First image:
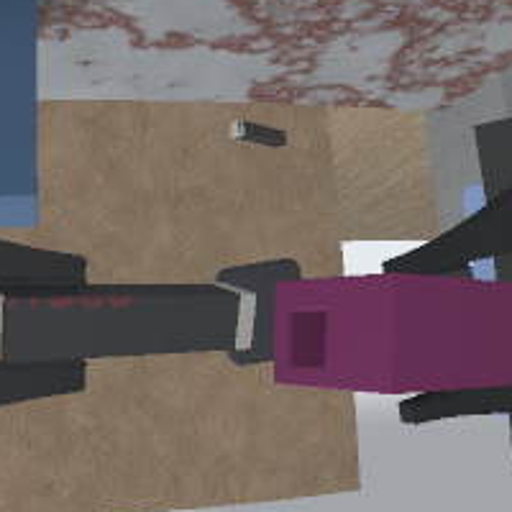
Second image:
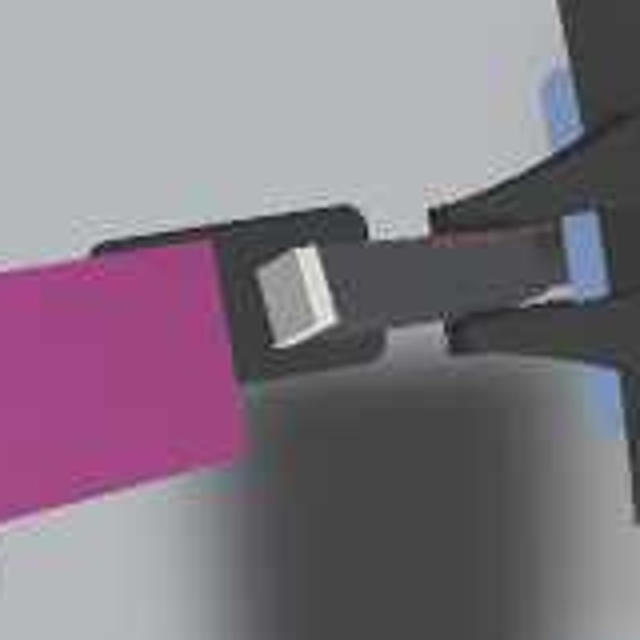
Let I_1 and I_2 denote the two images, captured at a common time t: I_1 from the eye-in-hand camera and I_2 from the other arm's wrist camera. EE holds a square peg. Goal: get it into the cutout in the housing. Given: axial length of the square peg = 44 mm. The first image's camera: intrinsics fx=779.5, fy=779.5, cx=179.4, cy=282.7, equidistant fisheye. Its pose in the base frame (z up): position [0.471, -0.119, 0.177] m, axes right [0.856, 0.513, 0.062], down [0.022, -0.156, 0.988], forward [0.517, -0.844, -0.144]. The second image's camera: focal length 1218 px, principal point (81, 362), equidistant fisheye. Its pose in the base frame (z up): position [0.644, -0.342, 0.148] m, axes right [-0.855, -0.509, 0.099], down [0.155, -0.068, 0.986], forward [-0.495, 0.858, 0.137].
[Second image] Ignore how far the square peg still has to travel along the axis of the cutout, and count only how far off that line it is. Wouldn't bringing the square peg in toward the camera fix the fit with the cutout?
Yes

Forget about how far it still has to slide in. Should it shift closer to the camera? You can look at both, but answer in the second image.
Yes

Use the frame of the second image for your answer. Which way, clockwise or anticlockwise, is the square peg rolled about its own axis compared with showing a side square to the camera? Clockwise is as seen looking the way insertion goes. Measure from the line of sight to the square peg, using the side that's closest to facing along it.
clockwise

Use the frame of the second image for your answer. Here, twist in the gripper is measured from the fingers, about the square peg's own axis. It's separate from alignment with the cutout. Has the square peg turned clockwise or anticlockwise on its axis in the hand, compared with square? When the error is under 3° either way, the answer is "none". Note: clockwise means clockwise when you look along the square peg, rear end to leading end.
clockwise
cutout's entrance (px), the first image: (305, 337)
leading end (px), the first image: (237, 315)
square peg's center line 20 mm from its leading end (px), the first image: (136, 318)
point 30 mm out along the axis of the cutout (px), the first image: (176, 337)
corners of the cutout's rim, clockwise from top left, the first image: (288, 311), (324, 310), (323, 366), (288, 364)
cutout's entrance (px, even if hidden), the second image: (174, 361)
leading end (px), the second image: (282, 299)
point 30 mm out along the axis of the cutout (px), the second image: (377, 317)
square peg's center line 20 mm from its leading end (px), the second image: (399, 284)
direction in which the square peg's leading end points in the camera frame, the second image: [-0.86, 0.13, -0.49]
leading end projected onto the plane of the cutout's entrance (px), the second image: (132, 328)
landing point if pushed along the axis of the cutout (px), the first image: (329, 317)

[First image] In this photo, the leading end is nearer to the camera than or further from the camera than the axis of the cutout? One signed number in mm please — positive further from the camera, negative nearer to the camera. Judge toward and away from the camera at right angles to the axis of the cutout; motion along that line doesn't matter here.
-6.9

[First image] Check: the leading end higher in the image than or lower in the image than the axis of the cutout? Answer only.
higher

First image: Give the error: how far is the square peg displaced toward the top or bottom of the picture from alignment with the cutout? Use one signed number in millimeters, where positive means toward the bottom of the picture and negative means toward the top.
-4.1 mm
